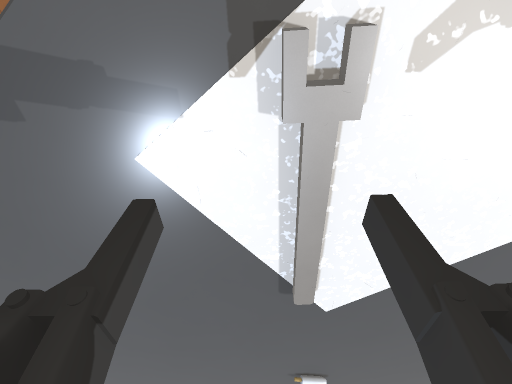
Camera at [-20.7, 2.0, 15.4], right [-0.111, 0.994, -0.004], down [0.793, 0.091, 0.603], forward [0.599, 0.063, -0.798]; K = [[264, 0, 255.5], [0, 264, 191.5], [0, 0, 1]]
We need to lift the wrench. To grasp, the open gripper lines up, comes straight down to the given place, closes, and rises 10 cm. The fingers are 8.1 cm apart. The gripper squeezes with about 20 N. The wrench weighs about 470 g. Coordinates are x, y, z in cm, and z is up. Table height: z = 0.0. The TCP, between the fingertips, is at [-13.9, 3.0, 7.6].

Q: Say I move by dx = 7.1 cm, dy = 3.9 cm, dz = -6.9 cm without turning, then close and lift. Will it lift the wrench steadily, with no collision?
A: Yes

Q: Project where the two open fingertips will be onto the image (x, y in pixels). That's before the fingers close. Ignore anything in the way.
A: [246, 226] and [351, 224]

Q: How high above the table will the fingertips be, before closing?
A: 0.7 cm

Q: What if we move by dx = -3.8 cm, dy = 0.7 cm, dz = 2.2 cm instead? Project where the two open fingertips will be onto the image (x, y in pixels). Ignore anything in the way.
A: [144, 160] and [483, 152]

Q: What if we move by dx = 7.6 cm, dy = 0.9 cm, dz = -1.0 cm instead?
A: [193, 297] and [329, 296]

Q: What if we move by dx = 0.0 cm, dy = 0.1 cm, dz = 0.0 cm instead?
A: [161, 214] and [368, 210]

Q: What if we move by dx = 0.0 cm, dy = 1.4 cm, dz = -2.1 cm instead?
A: [203, 186] and [380, 183]
